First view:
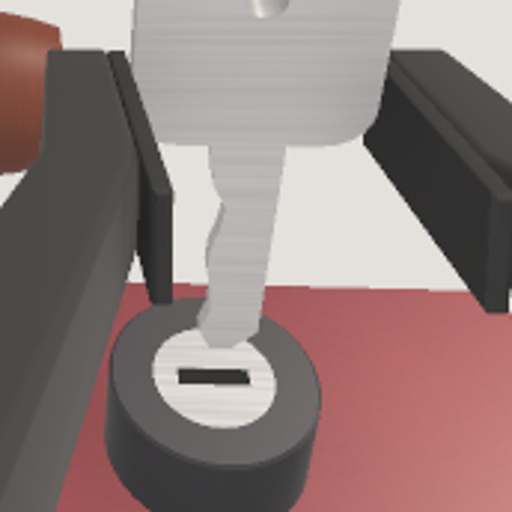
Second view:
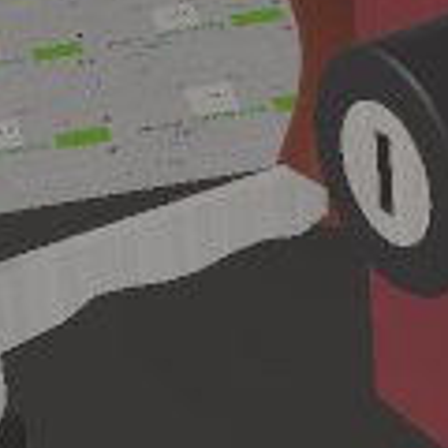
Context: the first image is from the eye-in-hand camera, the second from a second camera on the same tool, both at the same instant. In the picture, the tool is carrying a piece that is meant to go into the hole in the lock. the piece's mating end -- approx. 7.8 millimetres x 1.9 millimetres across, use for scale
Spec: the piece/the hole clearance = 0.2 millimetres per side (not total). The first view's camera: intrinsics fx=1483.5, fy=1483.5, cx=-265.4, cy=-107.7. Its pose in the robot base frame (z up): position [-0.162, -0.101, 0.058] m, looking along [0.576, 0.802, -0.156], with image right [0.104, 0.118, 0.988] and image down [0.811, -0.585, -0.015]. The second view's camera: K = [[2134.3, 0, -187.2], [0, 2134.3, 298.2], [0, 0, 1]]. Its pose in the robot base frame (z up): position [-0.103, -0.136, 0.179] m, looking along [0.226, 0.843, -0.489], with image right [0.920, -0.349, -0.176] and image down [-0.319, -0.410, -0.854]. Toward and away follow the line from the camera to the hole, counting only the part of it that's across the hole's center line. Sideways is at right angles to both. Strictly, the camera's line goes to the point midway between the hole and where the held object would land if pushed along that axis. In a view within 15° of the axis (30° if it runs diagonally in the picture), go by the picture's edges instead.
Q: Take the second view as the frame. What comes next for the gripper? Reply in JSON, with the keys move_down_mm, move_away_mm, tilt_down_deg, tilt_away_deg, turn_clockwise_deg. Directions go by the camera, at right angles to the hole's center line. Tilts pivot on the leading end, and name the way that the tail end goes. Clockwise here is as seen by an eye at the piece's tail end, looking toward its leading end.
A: {"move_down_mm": 0.0, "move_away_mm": 0.1, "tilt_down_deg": 0, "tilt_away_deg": 0, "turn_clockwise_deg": 0}
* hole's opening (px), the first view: (213, 376)
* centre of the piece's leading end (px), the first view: (218, 341)
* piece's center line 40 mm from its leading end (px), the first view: (252, 85)
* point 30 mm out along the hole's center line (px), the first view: (236, 201)
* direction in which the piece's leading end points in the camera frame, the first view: [0.10, 0.81, 0.57]
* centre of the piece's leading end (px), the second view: (321, 196)
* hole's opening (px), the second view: (384, 173)
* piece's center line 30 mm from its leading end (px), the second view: (18, 302)
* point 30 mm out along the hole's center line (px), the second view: (87, 279)
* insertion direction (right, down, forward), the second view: [0.92, -0.32, 0.23]
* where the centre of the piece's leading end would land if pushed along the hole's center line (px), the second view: (385, 173)
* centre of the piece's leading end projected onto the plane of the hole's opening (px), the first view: (213, 377)
